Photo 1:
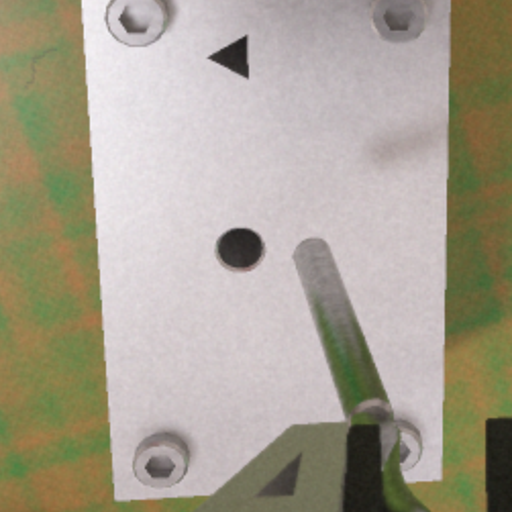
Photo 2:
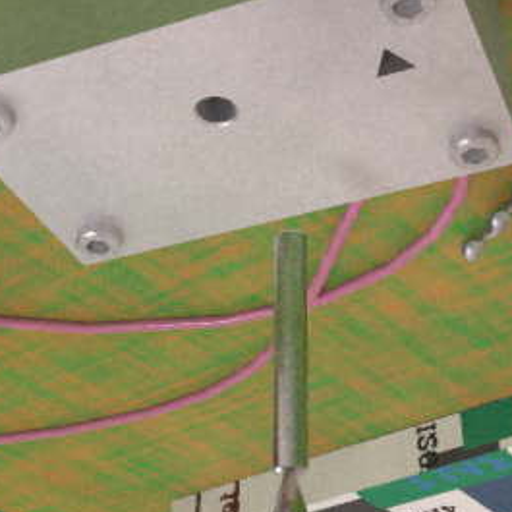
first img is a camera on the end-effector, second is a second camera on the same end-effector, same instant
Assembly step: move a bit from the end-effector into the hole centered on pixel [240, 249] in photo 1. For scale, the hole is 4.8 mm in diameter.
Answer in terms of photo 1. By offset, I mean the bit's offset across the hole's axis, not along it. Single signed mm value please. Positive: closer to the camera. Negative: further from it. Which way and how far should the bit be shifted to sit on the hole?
-7
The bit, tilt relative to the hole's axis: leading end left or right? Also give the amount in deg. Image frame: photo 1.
left, 11 degrees
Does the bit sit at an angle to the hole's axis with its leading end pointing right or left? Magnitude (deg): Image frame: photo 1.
left, 11 degrees
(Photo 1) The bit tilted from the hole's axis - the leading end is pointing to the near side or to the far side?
near side
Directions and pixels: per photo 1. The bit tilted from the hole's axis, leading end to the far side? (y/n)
no
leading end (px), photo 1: (311, 252)
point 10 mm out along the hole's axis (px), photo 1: (233, 295)
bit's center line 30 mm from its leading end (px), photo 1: (383, 455)
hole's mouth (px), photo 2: (216, 112)
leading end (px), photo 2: (290, 234)
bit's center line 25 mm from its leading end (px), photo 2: (290, 462)
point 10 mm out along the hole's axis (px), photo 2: (211, 178)
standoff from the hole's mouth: 14 mm
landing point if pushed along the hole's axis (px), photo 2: (291, 139)
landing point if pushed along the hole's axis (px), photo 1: (313, 193)
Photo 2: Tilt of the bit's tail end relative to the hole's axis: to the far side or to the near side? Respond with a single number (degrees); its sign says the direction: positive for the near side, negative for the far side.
-11
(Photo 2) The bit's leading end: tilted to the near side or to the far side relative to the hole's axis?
near side
